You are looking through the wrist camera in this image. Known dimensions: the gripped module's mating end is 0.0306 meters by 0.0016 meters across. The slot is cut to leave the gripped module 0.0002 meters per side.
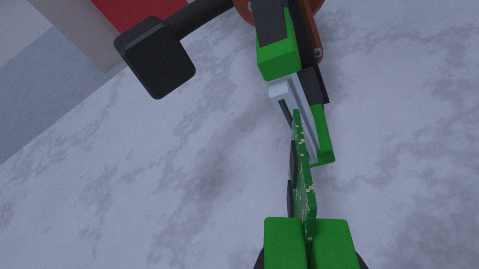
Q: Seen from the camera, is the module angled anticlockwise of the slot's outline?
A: No

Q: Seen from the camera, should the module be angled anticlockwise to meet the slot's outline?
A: Yes

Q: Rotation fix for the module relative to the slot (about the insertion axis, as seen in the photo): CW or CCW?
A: CCW

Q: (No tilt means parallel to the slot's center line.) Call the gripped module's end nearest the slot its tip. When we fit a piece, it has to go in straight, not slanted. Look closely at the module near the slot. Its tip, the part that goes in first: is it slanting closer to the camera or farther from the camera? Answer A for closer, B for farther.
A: B

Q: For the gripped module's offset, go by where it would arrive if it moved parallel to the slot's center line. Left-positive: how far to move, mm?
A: -1.9 mm

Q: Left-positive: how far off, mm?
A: 1.9 mm
